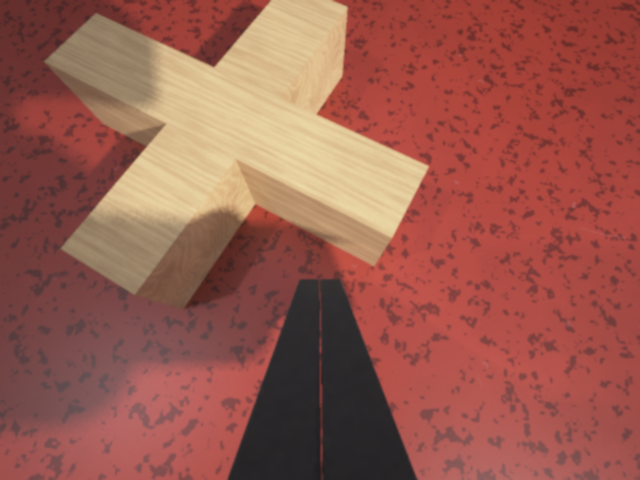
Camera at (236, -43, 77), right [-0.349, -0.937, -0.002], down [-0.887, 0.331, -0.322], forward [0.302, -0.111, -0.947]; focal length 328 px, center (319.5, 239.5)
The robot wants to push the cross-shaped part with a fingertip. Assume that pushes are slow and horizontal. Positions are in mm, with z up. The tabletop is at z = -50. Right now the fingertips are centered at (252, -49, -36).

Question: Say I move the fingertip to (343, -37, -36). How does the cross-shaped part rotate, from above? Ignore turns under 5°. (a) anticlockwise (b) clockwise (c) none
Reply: c
